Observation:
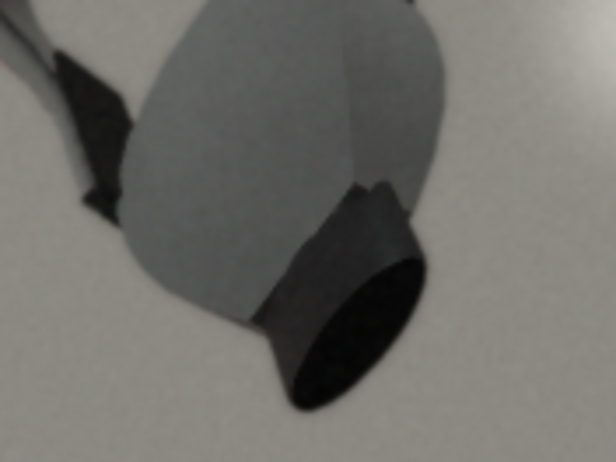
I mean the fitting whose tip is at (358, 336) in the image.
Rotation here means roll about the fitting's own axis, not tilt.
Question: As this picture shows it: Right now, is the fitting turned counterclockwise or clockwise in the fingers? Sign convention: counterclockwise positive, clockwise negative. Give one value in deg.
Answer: 11
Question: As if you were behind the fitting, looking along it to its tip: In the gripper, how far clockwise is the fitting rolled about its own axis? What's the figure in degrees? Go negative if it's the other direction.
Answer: 11
